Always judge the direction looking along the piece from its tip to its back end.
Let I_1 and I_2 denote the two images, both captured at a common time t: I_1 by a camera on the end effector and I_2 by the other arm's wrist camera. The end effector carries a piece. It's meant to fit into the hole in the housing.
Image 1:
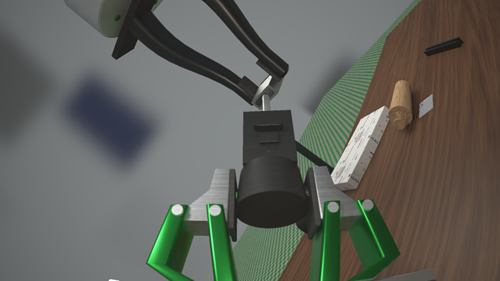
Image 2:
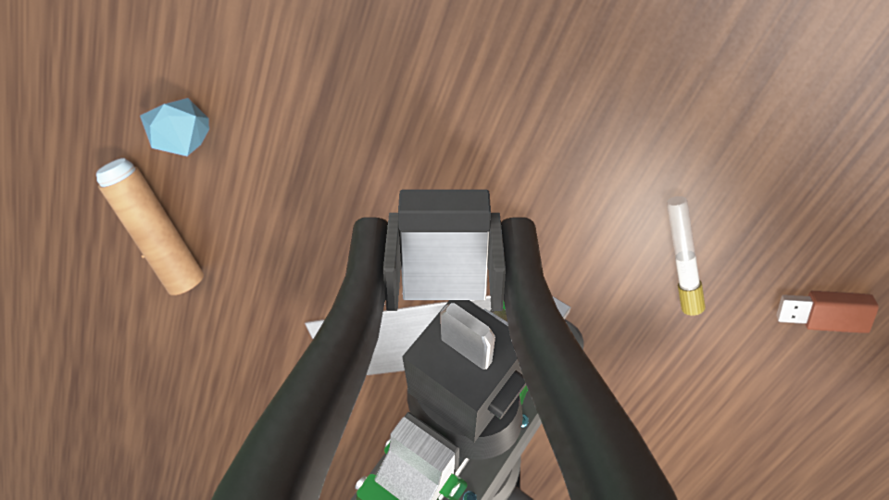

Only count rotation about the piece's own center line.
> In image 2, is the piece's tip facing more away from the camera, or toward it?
Toward
